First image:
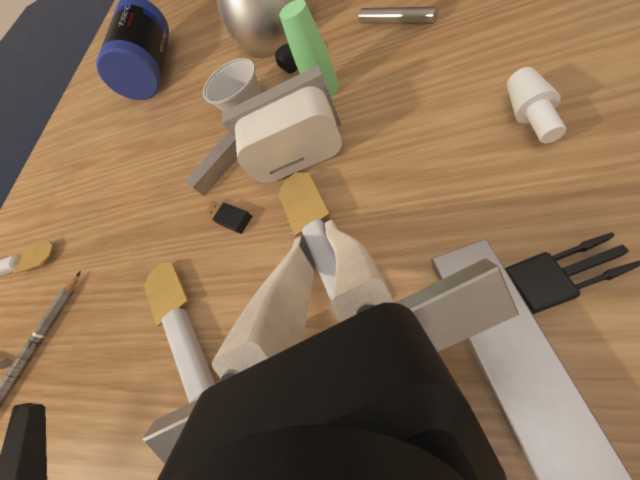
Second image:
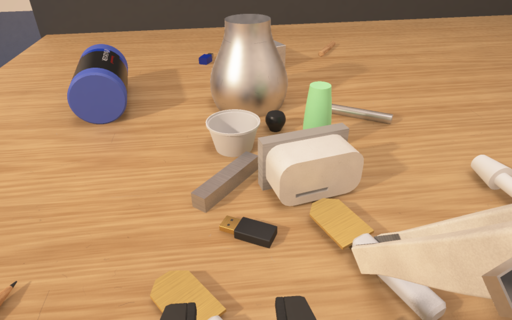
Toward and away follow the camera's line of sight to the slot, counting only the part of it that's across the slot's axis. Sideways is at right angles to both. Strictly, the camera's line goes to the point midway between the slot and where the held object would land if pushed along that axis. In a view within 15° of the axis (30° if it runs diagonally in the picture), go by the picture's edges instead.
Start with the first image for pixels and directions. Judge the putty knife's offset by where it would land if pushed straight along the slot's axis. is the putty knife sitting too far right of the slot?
yes

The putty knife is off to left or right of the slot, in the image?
Right

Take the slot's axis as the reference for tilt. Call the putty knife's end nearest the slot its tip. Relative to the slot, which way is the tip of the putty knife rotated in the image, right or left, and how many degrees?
Left, 10 degrees

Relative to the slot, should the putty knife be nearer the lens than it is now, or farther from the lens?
Nearer

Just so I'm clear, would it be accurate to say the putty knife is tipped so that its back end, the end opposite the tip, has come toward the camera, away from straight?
Yes

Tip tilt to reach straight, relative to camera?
2° toward the camera.

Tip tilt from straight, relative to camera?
2° away from the camera.

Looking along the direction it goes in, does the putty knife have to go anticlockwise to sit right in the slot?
No

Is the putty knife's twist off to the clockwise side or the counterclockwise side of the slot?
counterclockwise

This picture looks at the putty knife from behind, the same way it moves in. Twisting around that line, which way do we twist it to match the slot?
Clockwise.

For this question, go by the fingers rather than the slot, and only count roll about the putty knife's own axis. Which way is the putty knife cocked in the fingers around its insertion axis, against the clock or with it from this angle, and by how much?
Against the clock, 6°

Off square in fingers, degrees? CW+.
-6°

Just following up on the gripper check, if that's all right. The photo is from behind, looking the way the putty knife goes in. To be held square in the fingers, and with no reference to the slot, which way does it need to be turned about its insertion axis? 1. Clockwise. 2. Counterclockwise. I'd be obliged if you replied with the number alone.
1
